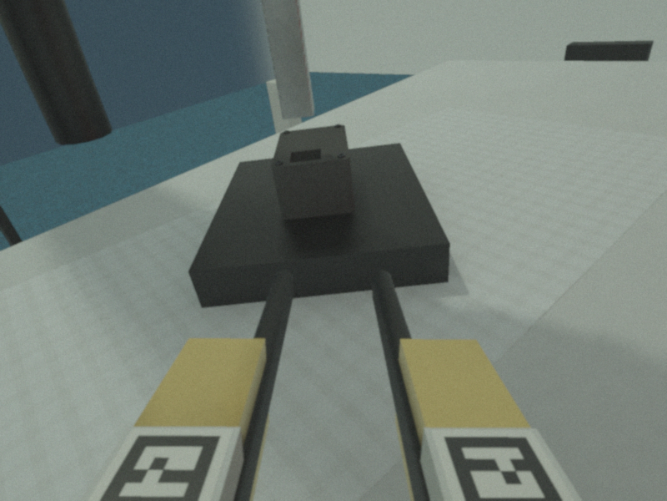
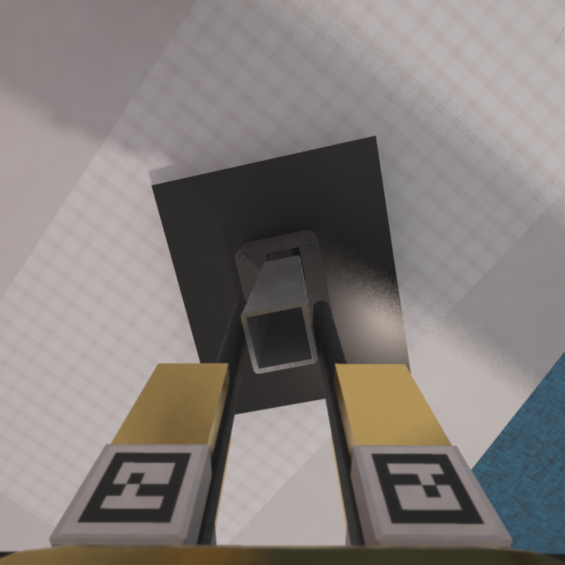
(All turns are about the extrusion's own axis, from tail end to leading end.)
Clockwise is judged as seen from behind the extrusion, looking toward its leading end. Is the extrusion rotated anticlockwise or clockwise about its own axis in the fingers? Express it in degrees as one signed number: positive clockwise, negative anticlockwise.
-12

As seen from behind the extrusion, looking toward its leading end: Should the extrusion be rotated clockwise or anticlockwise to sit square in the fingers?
Clockwise

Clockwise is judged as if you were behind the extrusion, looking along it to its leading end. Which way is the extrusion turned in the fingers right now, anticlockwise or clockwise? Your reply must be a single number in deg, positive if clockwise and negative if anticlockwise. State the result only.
-12

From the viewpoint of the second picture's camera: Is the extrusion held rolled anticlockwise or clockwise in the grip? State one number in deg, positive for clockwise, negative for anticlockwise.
-12
